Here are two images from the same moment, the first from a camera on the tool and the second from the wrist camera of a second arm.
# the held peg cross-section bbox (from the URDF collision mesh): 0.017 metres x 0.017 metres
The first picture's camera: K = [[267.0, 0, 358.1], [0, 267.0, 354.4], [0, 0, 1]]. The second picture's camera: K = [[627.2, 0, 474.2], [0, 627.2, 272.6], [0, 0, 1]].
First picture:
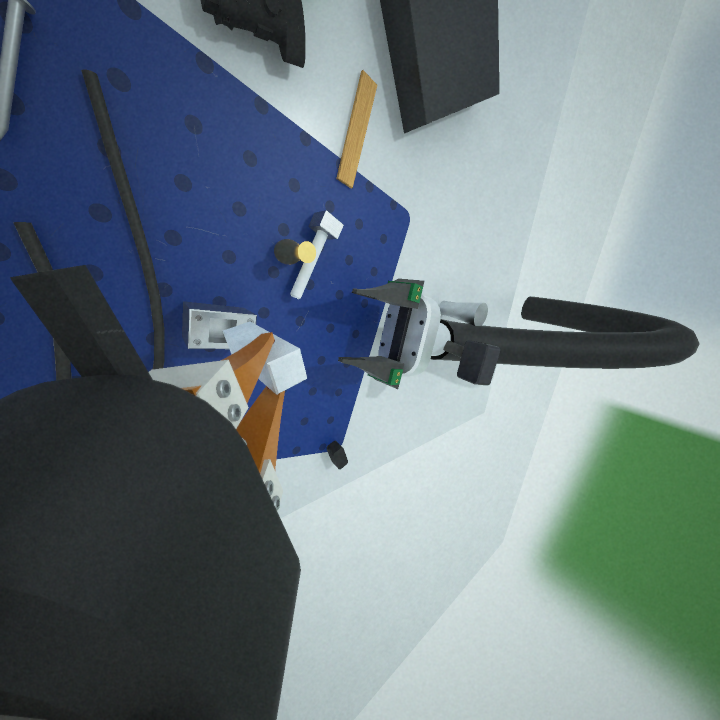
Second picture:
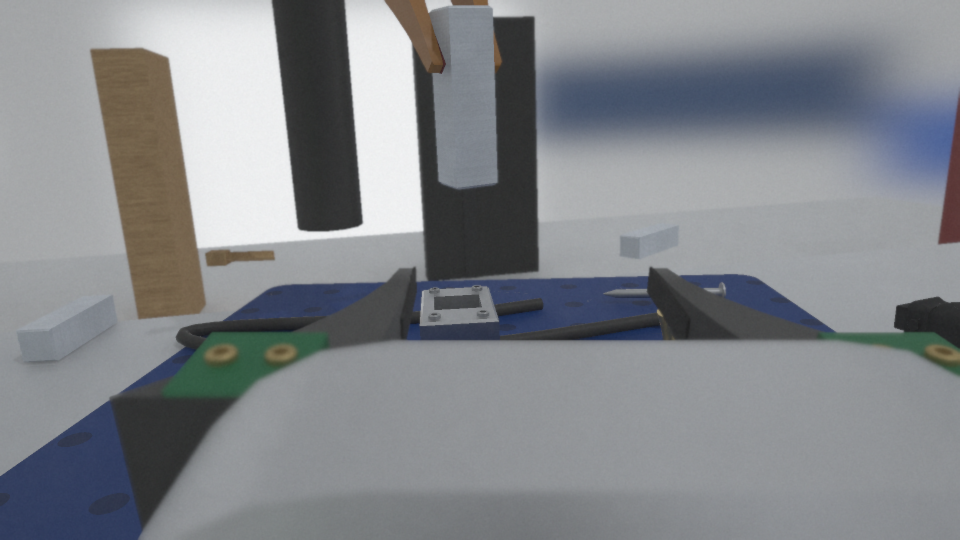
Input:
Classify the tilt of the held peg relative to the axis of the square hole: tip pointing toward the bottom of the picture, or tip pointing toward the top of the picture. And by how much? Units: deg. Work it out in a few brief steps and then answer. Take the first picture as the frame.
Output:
Tip at x=240, y=338
50 mm back along its center line: x=276, y=363
If it were straight, that would be at x=269, y=363
The difference has a component of 1.8 px toward the bottom of the picture
At about 1.87 px/mm, that's 1.8 / 1.87 = 1.0 mm
Its tail end leans asin(1.0 / 50) = 1° that way, so its tip points toward the top of the picture
Final answer: up, 1°
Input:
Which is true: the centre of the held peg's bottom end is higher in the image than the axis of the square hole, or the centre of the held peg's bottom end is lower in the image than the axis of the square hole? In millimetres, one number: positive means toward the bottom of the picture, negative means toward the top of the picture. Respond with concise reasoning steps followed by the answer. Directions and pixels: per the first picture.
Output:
Tip at x=240, y=338, square hole at x=223, y=331
Gap along the axis ≈ 46.9 mm
Pushed straight in, it lands at x=222, y=322
Its miss has a component of 8.1 px toward the top of the picture
Scale that way ≈ 1.3 px/mm
Offset = 8.1 / 1.3 = 6.2 mm
Final answer: -6.2
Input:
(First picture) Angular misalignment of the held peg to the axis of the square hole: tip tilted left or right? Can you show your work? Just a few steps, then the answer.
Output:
Tip at x=240, y=338
50 mm back along its center line: x=276, y=363
If it were straight, that would be at x=269, y=363
The difference has a component of 7.1 px right
At about 2.03 px/mm, that's 7.1 / 2.03 = 3.5 mm
Its tail end leans asin(3.5 / 50) = 4° that way, so its tip points left
Final answer: left
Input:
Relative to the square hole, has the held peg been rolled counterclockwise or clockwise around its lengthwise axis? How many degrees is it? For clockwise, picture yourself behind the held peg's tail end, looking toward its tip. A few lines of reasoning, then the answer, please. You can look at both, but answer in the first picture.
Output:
Across its tip, its midline runs from x=228, y=342 to x=252, y=333
Matched to the square hole, that would run from x=227, y=337 to x=252, y=338
So it's rolled about 23° counterclockwise
Final answer: counterclockwise, 23°
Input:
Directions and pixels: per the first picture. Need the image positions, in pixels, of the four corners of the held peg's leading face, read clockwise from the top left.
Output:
x=224, y=331, x=248, y=323, x=255, y=344, x=232, y=353
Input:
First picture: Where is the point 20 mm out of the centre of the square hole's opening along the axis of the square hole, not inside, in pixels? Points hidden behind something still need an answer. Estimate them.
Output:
x=229, y=337
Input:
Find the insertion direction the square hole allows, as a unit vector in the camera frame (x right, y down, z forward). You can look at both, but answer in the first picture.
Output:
[-0.61, -0.29, 0.74]
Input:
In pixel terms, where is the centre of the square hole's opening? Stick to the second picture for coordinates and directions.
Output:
x=457, y=301
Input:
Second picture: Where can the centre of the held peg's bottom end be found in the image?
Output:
x=467, y=184
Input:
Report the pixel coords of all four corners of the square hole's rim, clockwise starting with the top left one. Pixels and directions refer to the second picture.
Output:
x=434, y=296, x=478, y=294, x=482, y=307, x=434, y=310
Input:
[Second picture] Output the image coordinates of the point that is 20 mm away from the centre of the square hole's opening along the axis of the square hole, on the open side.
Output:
x=454, y=253
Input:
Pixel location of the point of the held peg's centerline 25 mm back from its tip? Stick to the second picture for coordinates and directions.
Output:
x=465, y=118
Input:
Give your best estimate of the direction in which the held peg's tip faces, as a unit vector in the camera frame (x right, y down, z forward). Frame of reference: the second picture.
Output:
[0.04, 0.95, 0.31]
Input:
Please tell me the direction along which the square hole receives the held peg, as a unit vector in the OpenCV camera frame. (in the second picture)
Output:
[0.04, 0.97, 0.24]
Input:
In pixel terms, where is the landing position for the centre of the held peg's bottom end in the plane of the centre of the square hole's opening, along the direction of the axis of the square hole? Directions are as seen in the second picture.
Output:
x=472, y=300
